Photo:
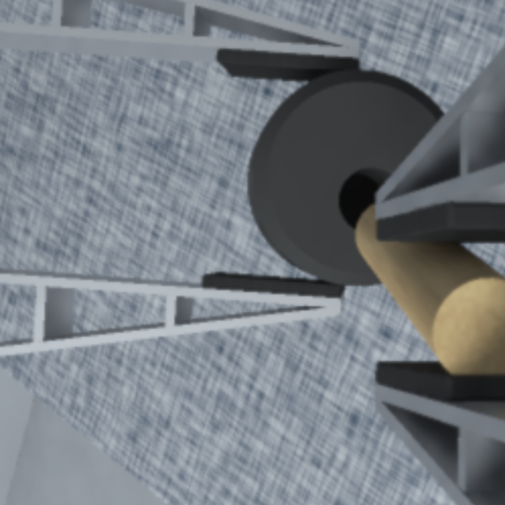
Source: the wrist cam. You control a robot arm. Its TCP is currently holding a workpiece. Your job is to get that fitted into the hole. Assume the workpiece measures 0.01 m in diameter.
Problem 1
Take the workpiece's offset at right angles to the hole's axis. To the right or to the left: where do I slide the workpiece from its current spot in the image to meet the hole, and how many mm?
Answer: To the right, 1.7 mm

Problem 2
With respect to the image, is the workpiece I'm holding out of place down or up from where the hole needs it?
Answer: down

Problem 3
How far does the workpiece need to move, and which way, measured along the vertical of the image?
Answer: 5.5 mm toward the top

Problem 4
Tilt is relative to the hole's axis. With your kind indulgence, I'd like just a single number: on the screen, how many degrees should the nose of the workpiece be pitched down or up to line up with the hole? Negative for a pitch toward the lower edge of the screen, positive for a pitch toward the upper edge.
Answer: -8°

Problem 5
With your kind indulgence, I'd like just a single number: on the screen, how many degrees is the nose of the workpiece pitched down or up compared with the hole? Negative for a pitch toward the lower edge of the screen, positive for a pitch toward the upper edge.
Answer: +8°

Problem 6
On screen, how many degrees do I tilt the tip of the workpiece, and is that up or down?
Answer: 8°, down
